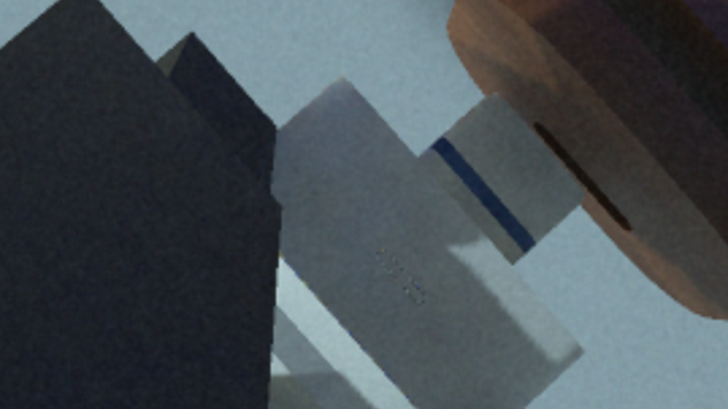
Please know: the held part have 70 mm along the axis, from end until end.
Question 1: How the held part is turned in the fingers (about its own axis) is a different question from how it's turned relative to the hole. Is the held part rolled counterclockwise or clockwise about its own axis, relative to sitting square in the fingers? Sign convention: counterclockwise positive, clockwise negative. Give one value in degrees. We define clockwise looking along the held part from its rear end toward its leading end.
14

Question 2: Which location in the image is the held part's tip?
[538, 145]

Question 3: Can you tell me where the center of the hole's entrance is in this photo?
[582, 176]

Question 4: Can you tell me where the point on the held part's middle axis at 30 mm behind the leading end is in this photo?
[333, 328]

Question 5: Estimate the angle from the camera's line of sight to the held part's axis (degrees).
79 degrees

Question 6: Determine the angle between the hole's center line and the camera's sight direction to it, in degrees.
79 degrees

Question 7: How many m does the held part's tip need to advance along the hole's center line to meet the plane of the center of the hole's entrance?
0.0011 m

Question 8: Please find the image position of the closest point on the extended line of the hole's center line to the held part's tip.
[575, 183]

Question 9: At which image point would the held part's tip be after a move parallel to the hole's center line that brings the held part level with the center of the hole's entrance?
[545, 138]
